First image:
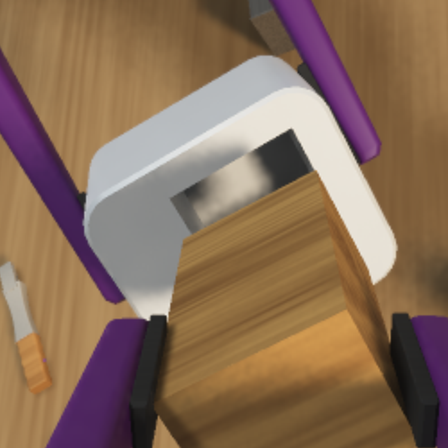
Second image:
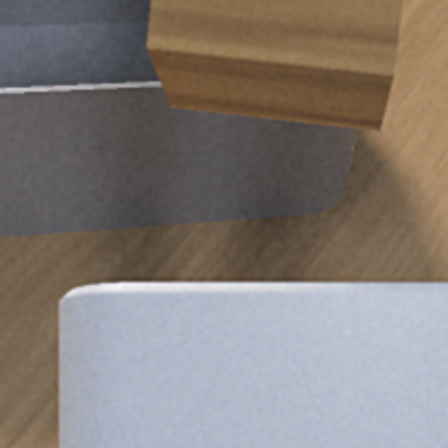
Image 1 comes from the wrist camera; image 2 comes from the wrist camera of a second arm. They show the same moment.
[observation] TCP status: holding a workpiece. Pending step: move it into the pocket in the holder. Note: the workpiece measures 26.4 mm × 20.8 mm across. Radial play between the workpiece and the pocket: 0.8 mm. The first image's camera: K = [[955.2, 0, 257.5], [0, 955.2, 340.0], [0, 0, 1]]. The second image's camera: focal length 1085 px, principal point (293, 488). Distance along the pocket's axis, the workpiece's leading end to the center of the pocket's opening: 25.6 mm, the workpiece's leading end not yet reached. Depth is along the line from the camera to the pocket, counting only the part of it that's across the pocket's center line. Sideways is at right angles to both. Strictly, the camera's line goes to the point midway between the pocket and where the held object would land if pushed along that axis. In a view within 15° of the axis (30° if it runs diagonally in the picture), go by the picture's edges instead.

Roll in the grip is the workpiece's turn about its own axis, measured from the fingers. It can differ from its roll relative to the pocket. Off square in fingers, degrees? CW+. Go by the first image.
-28°

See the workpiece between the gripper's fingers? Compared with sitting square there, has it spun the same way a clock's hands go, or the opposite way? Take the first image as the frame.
It has spun the opposite way to a clock's hands, by 28°.

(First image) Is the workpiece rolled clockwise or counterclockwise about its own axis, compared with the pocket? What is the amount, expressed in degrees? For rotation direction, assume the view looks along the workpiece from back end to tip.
0 degrees

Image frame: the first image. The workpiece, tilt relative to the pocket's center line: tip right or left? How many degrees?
right, 7 degrees

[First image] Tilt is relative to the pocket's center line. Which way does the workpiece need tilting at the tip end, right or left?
Left
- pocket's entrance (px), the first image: (257, 209)
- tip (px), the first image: (276, 254)
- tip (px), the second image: (272, 93)
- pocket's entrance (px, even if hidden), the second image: (273, 313)
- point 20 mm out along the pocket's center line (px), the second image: (273, 140)
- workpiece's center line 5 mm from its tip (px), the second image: (277, 49)
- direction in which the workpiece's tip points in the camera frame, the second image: [-0.11, 0.99, 0.05]
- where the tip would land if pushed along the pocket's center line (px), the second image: (272, 314)
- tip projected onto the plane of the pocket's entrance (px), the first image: (258, 211)
